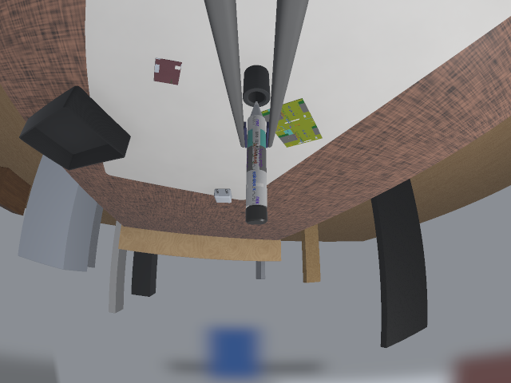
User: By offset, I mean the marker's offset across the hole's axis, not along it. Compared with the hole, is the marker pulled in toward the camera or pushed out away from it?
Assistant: Pulled in
